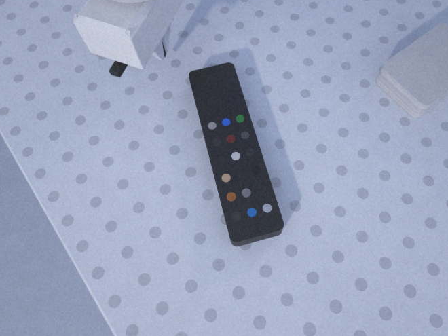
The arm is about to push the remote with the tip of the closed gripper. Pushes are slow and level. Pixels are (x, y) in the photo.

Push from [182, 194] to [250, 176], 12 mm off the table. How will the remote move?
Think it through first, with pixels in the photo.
In the photo, it goes mostly right.
The center of mass is at [232, 147].
The push's line passes below the center of mass.
Pushing right, below the center of mass, turns it counterclockwise.
Answer: It slides, and turns counterclockwise by about 20° (seen from above).
